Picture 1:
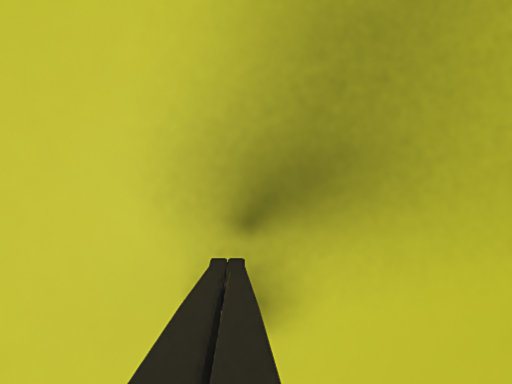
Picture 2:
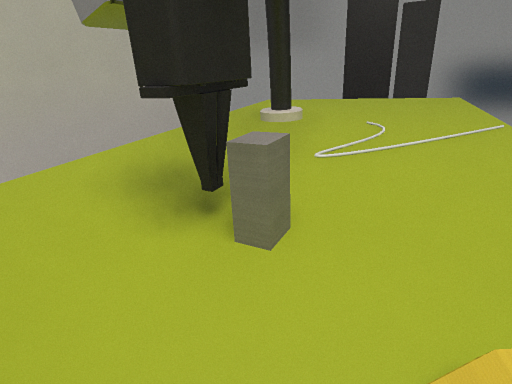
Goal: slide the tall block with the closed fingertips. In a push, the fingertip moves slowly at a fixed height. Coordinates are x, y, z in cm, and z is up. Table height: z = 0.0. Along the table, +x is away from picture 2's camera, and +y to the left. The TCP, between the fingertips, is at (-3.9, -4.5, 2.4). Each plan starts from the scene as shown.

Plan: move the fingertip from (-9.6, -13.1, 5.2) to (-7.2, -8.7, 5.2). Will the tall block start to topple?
Yes

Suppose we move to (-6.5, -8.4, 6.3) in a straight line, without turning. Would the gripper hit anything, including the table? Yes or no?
Yes
